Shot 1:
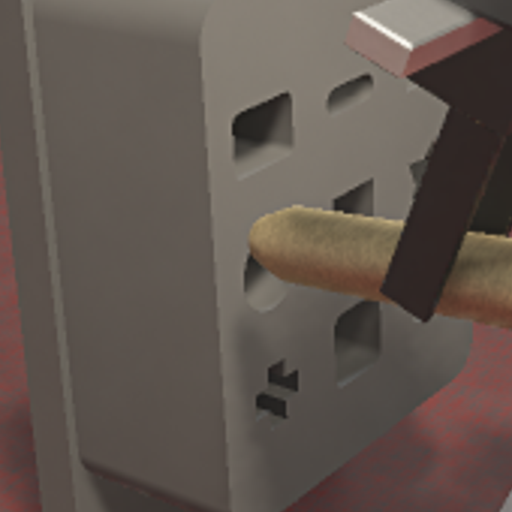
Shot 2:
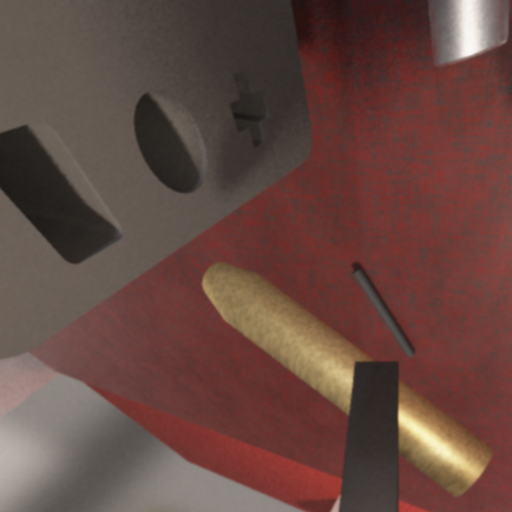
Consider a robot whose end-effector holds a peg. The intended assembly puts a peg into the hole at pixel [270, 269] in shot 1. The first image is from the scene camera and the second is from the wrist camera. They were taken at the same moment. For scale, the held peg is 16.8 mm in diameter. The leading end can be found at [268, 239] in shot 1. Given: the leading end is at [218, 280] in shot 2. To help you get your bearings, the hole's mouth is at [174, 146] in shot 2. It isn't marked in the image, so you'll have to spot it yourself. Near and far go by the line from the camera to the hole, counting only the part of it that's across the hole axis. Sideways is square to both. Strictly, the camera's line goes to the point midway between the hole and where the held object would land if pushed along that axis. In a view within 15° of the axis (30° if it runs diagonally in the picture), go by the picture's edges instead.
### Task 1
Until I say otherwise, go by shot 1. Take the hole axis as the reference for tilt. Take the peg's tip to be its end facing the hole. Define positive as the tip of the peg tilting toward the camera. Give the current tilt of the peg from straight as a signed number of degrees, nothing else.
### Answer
-19
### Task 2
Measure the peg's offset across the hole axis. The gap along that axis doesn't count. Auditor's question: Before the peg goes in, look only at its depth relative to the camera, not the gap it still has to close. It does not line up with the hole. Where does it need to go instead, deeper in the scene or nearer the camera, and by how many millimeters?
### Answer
Deeper in the scene, 31 mm
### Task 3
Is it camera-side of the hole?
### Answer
Yes.
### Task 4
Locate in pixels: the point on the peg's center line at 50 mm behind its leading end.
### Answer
[411, 265]
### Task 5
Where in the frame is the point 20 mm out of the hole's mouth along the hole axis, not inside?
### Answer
[337, 286]
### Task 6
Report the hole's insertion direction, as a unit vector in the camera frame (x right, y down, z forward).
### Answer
[-0.80, -0.18, 0.56]
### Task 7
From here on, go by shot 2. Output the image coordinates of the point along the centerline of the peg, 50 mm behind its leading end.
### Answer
[351, 380]
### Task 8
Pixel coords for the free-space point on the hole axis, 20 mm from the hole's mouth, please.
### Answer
[232, 155]
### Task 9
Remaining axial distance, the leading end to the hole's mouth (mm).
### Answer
19 mm
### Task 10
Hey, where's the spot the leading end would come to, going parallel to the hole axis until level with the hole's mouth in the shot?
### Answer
[170, 266]
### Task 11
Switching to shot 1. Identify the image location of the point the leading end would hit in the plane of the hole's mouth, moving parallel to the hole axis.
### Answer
[204, 223]
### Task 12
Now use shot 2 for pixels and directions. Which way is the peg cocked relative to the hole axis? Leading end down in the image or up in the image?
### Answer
Up
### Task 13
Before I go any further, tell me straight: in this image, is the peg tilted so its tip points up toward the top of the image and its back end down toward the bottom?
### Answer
Yes
